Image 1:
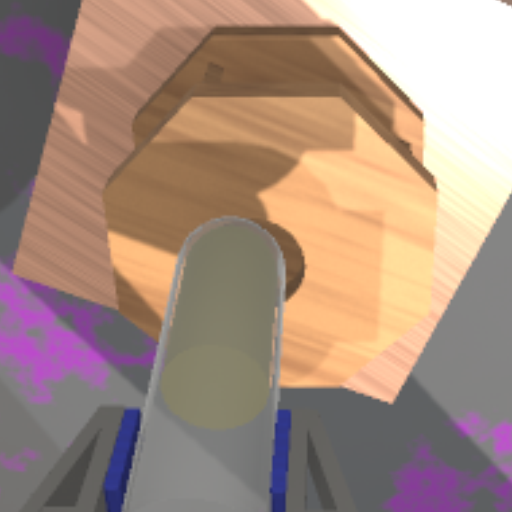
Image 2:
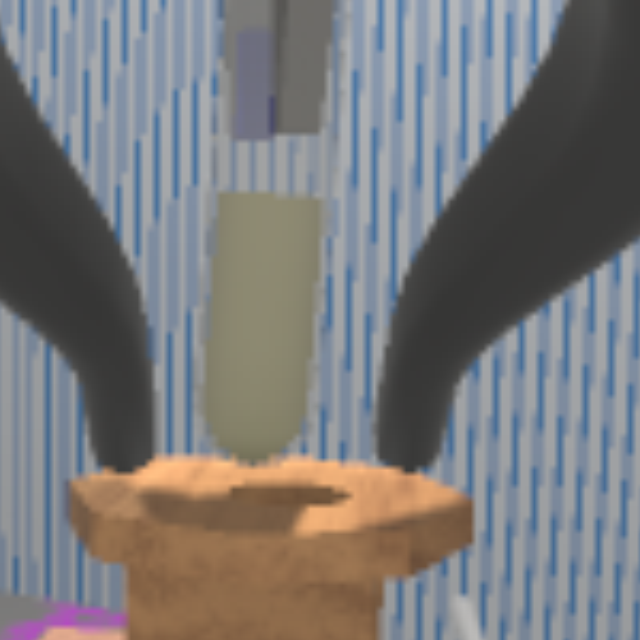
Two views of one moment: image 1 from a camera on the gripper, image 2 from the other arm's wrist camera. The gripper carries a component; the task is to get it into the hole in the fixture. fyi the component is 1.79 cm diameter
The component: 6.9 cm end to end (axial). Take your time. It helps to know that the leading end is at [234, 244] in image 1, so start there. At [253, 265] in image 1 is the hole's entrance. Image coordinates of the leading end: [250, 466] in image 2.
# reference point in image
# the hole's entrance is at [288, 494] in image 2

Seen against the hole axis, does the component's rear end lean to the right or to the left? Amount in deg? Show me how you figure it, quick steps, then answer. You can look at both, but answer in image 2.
Leading end at [250, 466]
30 mm back along its center line: [266, 257]
If it were straight, that would be at [255, 257]
The difference has a component of 10.5 px to the right
At about 7.07 px/mm, that's 10.5 / 7.07 = 1.5 mm
Its rear end leans asin(1.5 / 30) = 3° that way, so its leading end points to the left
So: Right, 3°
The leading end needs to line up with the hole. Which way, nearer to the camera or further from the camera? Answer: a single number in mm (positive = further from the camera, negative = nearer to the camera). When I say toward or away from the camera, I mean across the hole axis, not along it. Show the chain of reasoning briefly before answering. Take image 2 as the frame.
Image 2: leading end at [250, 466], hole at [288, 494]
Image 1: leading end at [234, 244], hole at [253, 265]
Let g be the gap along the axis, d the offset away from image 2's camera, and s the offset to the right in image 2
s ≈ -5.7 mm
In image 2 it looks 3.9 mm out along the axis: 0.98 g + 0.2 d = 3.9
In image 1 it looks -3.6 mm across the axis (right is positive): 0.99 d - 0.12 s = -3.6
Solving: g = 4.9 mm, d = -4.3 mm
So: 4.3
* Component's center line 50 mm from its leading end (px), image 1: [207, 441]
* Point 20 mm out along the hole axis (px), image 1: [245, 326]
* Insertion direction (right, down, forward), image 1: [0.01, -0.60, 0.80]
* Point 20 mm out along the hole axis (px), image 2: [292, 359]
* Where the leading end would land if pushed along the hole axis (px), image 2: [249, 499]
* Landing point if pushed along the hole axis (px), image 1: [237, 231]
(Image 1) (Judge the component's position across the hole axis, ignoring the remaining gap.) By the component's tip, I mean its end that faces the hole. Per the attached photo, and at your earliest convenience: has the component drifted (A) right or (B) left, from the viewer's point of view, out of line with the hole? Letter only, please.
B
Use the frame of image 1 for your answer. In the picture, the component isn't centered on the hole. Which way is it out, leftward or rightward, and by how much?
Leftward, 3.7 mm
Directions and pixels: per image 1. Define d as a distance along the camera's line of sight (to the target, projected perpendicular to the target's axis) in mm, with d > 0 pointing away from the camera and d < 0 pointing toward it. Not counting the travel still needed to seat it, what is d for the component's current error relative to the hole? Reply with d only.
-6.1
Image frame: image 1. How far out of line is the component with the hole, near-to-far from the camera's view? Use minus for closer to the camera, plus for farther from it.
-6.1 mm
